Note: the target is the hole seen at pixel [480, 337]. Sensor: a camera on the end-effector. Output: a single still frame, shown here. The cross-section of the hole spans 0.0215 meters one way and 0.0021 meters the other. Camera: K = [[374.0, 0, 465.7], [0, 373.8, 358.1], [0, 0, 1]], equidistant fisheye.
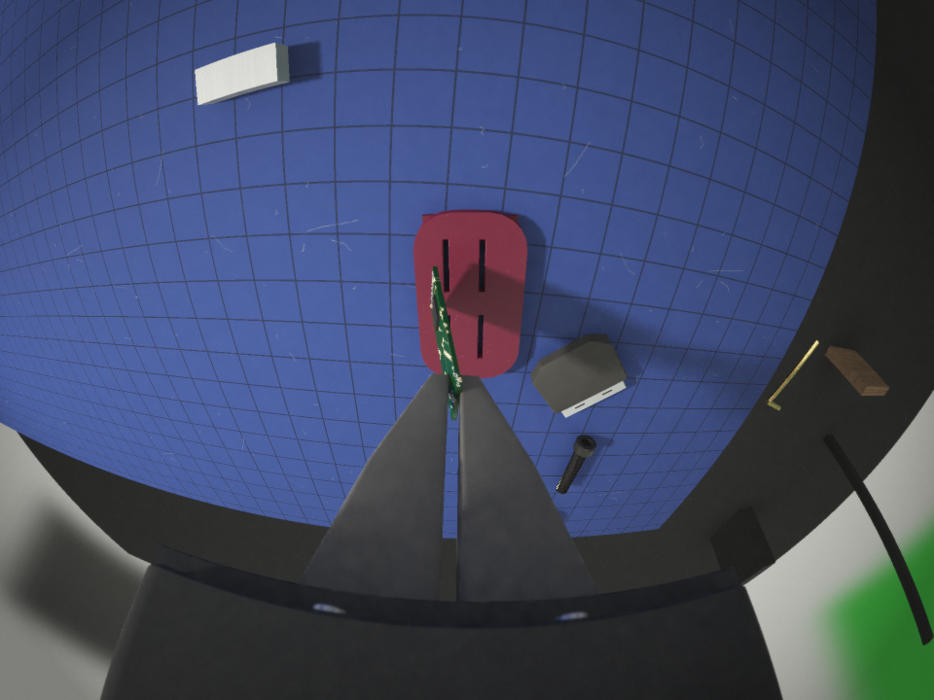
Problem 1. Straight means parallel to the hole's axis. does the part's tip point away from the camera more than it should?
no
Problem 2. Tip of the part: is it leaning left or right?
Left.
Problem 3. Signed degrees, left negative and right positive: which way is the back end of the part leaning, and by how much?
+11°
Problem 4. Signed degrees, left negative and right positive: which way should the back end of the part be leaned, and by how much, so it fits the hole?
-11°
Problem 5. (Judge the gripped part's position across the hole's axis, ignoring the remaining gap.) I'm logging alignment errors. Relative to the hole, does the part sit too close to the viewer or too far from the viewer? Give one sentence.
It sits too close to the viewer.
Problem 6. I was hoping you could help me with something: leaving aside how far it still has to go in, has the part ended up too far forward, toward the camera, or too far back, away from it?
forward
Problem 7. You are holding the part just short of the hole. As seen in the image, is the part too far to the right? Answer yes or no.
No
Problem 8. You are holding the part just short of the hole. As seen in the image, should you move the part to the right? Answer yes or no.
Yes
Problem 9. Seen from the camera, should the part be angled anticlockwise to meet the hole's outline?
Yes
